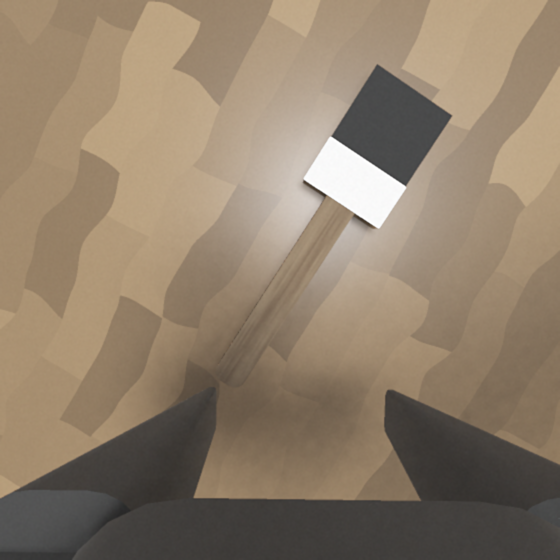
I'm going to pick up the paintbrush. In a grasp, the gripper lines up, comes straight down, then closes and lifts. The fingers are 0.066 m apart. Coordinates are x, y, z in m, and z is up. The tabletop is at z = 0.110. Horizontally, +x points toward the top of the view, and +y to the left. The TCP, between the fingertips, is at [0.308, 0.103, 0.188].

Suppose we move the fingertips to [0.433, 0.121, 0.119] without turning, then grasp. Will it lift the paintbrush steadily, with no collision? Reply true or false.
false

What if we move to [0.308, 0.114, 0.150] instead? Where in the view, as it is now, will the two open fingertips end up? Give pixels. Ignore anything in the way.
[207, 375] and [341, 377]

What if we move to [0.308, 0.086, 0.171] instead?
[261, 390] and [412, 392]
